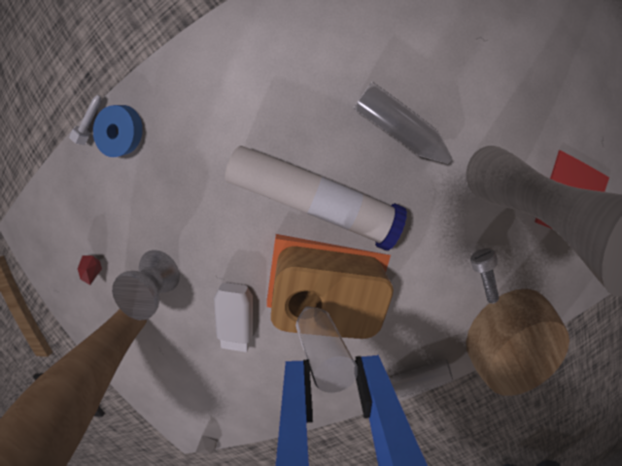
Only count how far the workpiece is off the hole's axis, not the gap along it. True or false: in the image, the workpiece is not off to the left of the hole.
True
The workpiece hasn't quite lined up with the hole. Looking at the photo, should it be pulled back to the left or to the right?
It should be pulled back to the left.
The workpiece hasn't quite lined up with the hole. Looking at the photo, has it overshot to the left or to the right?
It has overshot to the right.
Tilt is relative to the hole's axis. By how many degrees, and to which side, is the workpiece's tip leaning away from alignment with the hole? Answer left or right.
9 degrees, left
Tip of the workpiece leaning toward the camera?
No
